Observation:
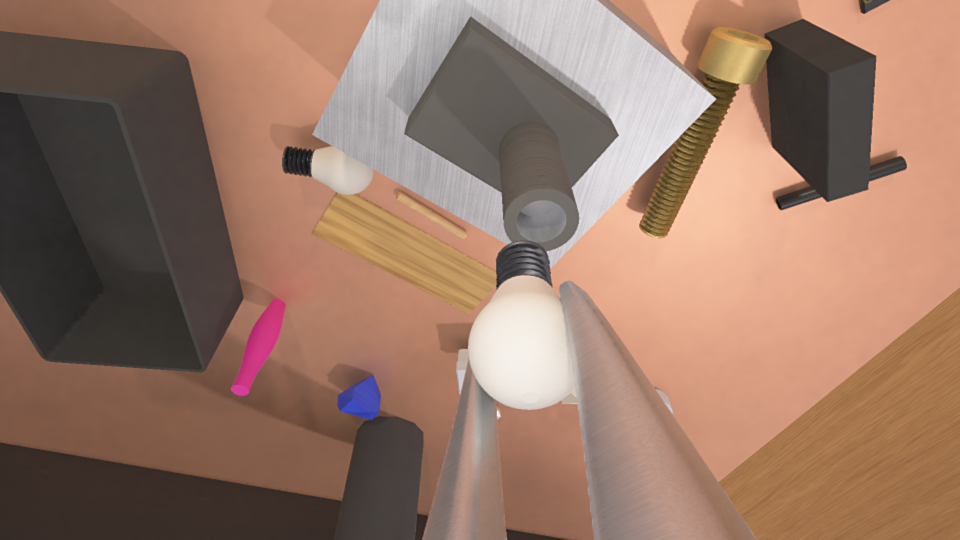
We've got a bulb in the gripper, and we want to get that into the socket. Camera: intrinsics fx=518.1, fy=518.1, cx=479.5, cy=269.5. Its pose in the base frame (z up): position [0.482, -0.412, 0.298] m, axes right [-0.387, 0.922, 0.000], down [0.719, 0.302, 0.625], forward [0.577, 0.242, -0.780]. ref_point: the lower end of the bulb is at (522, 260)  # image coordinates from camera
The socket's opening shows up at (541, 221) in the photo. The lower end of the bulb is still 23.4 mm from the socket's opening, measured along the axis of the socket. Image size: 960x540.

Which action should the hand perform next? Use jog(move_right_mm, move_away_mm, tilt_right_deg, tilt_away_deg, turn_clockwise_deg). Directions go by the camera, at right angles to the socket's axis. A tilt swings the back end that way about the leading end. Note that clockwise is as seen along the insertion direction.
jog(7.8, 2.5, 2, -2, 0)
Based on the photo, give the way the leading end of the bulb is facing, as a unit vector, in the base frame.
[-0.04, 0.01, -1.00]
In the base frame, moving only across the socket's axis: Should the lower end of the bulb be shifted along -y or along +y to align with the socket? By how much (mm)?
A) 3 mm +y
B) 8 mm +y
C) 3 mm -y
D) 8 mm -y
B
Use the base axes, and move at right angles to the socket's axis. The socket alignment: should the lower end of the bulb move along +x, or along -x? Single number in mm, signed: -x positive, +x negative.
+2
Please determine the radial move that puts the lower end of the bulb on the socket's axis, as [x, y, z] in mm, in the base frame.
[-2.1, 7.9, 0.0]
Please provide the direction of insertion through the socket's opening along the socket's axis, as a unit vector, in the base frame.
[0.00, 0.00, -1.00]
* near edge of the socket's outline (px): (538, 200)
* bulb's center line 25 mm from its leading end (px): (525, 317)
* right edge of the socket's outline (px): (566, 218)
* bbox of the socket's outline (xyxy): [516, 200, 566, 242]
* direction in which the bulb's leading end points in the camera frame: [0.03, -0.65, 0.76]
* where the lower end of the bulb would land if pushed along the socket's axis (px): (518, 219)
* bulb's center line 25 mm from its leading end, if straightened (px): (528, 315)
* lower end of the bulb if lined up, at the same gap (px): (548, 262)
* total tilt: 2 deg
